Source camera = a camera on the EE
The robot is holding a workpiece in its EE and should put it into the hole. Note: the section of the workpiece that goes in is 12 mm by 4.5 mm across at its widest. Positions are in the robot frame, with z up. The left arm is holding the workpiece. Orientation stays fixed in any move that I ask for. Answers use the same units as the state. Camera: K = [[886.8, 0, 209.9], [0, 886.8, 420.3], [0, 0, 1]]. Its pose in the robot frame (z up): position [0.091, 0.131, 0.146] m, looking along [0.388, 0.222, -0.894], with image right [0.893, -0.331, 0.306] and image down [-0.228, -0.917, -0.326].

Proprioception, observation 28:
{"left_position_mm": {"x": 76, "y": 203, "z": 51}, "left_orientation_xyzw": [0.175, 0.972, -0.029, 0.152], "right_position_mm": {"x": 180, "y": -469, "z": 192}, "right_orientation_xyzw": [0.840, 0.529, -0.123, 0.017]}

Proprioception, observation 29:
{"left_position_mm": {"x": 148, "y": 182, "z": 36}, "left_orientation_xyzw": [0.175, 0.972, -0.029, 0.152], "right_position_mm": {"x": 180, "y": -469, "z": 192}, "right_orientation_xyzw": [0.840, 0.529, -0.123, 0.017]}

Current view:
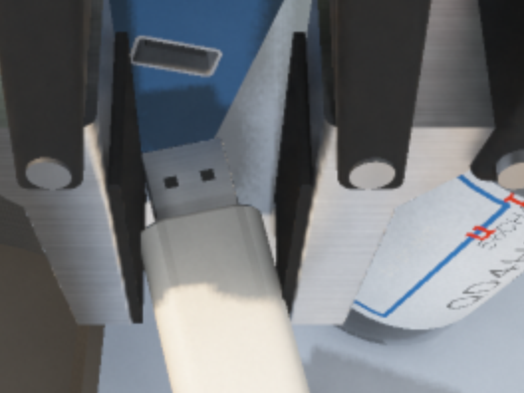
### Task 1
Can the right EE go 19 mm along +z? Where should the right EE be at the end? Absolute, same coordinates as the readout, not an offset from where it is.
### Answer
{"x": 180, "y": -469, "z": 211}
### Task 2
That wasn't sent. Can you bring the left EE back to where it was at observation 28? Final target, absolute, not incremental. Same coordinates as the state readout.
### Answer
{"x": 76, "y": 203, "z": 51}
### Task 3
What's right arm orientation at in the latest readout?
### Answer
[0.840, 0.529, -0.123, 0.017]
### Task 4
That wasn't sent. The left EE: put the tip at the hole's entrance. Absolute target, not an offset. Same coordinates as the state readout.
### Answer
{"x": 153, "y": 199, "z": 35}
